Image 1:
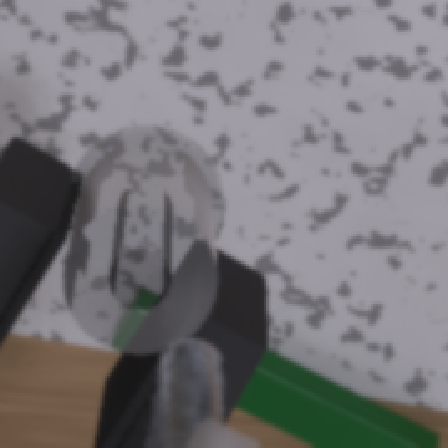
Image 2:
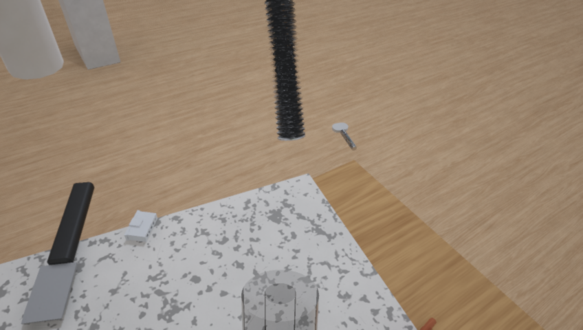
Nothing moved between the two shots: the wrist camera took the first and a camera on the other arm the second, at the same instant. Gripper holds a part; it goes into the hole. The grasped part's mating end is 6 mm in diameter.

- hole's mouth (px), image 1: (140, 279)
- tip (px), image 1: (191, 373)
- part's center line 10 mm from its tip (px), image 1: (187, 416)
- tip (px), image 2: (291, 138)
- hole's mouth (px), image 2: (280, 293)
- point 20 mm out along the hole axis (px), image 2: (281, 209)
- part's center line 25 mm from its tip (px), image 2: (280, 6)
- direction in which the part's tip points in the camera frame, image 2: [0.08, 0.96, 0.25]
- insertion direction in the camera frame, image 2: [-0.02, 0.94, 0.34]
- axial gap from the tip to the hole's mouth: 3.25 cm
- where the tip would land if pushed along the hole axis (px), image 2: (288, 272)
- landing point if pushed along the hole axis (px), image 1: (189, 231)
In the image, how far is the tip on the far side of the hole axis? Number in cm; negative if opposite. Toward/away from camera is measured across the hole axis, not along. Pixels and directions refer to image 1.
-0.56
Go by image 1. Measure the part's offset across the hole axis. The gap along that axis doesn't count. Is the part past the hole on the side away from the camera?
No
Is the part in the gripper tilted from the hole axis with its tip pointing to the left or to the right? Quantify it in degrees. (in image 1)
right, 2.4°
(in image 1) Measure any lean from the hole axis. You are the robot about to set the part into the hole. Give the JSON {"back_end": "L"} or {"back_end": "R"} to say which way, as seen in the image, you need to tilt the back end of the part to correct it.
{"back_end": "R"}
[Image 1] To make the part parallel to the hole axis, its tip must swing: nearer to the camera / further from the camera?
nearer
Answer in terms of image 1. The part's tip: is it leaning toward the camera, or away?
away
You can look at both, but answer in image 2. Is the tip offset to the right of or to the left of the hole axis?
right
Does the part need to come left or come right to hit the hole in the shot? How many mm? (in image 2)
Left, 1.8 mm
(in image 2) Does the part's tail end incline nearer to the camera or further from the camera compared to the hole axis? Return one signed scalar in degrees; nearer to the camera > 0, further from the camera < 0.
-5.8
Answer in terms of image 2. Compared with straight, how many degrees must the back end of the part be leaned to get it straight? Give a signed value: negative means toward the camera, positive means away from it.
-5.8°
